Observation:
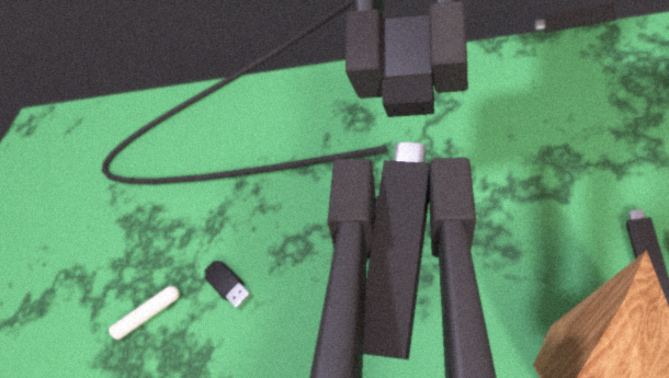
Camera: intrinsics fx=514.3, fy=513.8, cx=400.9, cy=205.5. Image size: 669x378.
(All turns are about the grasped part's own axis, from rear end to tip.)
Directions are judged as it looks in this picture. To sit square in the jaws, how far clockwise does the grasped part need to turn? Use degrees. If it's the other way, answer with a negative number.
7

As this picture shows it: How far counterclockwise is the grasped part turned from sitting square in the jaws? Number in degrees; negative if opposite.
7
